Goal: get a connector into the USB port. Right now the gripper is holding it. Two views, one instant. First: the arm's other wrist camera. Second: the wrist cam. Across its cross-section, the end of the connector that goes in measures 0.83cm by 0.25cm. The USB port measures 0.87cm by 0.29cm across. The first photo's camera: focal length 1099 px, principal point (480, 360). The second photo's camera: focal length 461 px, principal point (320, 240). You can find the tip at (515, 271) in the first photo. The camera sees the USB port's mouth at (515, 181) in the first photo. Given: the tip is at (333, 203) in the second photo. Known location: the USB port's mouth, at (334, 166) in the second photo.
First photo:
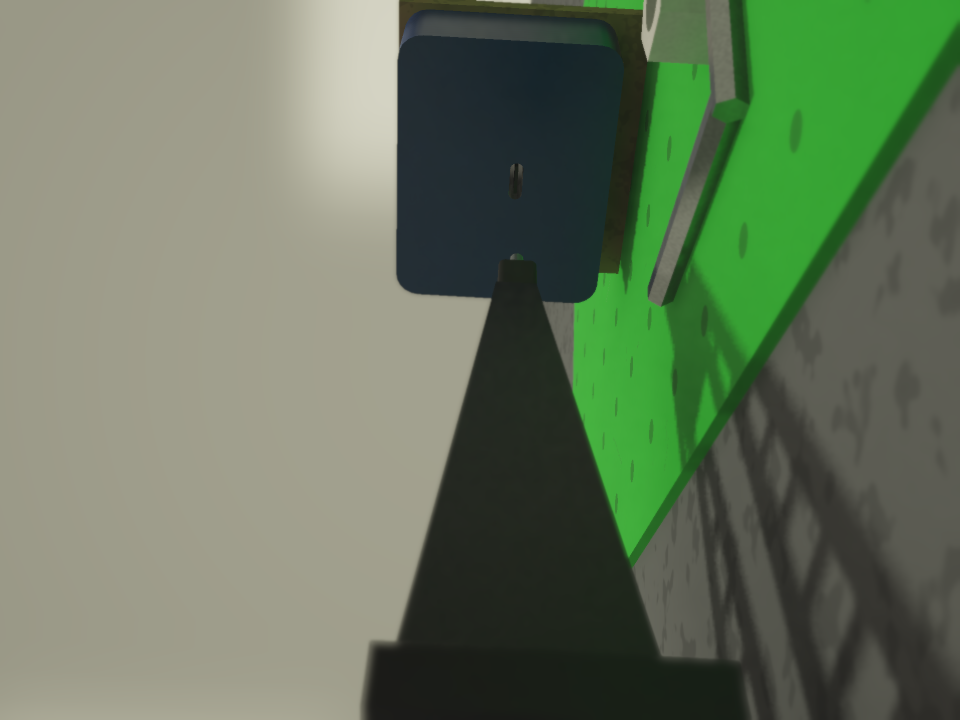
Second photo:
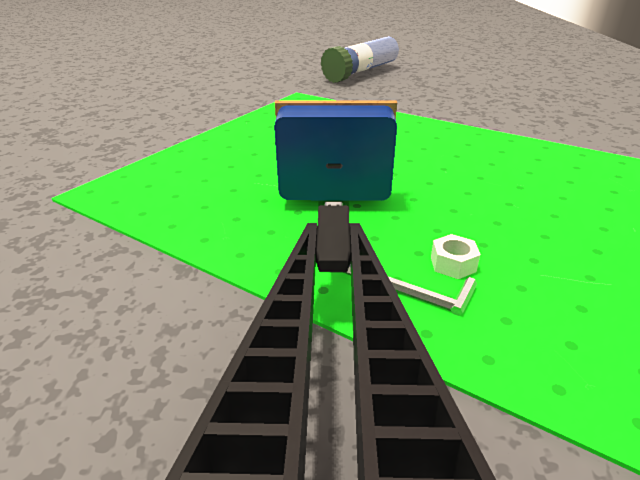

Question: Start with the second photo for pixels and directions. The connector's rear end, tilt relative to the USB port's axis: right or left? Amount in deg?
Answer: 0 degrees

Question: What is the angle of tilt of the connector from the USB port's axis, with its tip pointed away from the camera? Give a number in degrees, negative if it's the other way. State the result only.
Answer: 0

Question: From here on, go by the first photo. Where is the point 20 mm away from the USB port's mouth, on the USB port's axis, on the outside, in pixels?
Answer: (515, 222)

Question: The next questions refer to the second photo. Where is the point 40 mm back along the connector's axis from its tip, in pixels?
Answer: (333, 255)

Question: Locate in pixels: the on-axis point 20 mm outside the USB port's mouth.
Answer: (334, 183)

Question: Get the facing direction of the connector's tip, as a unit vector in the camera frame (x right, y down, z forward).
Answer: [0.03, -0.56, 0.83]

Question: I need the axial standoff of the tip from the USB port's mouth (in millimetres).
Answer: 40.6 mm

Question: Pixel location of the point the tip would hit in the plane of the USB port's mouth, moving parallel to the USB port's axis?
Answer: (334, 166)

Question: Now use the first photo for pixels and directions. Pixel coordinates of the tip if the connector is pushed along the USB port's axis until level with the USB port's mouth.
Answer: (516, 181)

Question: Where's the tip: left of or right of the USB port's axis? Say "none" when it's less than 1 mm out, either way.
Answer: none

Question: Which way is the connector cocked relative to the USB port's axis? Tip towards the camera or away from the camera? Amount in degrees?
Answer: 0 degrees
